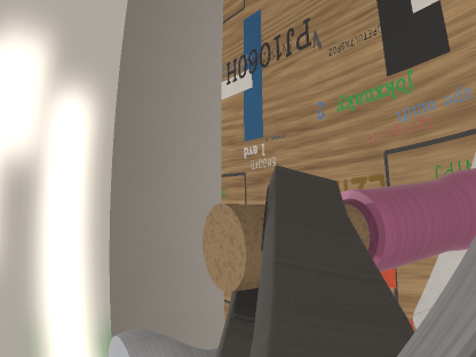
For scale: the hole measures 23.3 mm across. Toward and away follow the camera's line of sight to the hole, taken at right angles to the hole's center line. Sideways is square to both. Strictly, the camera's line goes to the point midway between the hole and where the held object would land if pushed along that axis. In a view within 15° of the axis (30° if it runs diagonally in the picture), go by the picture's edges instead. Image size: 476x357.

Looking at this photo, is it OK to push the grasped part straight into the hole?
Yes. It's lined up and straight, so push it straight in.
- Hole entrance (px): [351, 234]
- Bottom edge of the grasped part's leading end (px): [351, 265]
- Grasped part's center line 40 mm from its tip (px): [227, 247]
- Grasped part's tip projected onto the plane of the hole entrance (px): [351, 234]
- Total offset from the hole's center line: 0.1 mm
